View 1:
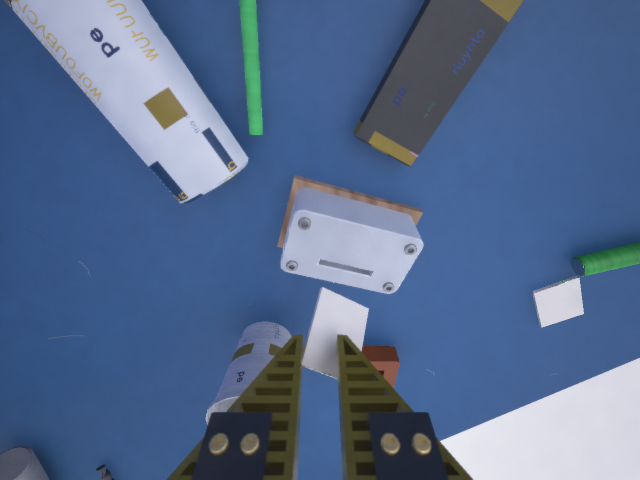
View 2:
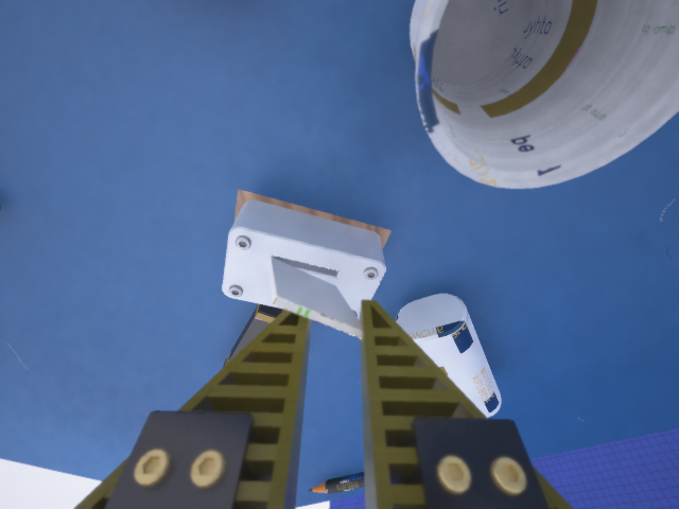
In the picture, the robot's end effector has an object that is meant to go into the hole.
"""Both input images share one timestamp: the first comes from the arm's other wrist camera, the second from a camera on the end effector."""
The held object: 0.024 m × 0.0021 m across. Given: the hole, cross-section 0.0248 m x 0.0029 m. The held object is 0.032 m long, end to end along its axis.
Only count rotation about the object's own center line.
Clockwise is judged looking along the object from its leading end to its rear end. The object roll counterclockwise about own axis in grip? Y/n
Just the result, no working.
Yes

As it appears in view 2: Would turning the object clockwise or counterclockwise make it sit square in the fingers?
Counterclockwise

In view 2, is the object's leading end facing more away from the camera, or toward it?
Away

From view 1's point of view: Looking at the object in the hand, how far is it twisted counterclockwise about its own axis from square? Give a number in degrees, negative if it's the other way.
-28
